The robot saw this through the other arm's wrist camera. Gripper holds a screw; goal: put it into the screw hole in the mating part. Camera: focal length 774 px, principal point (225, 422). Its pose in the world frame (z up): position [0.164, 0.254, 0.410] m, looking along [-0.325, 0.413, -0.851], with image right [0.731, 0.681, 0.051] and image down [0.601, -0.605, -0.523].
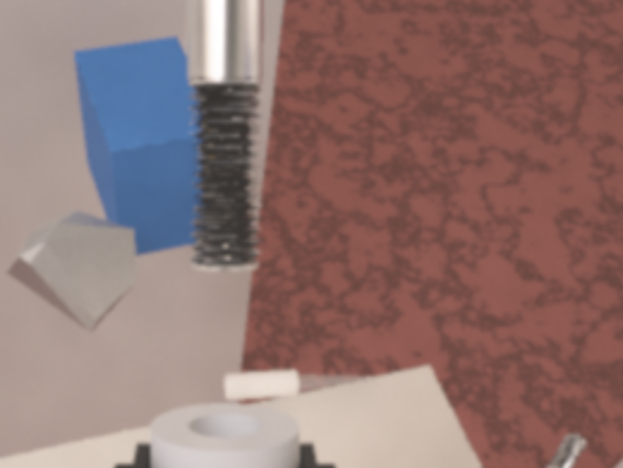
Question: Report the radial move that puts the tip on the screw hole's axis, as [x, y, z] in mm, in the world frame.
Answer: [0.0, 0.0, 0.0]
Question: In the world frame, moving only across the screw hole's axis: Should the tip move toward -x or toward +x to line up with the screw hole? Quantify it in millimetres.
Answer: 0.0 mm
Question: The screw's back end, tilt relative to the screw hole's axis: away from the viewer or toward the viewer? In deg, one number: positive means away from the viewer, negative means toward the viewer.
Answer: 0
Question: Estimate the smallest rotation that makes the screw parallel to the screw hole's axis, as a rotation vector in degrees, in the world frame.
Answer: [0, 0, 0]
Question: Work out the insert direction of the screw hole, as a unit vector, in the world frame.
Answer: [0.47, -0.44, -0.77]
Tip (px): (225, 267)
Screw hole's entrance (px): (225, 425)
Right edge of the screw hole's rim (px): (262, 425)
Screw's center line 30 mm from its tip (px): (225, 71)
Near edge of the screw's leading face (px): (225, 271)
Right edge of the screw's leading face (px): (259, 267)
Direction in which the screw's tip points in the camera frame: [0.00, 0.95, 0.32]
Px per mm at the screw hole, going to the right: 5.6
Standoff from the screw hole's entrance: 27.9 mm
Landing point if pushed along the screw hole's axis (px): (225, 425)
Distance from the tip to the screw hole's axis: 0.0 mm
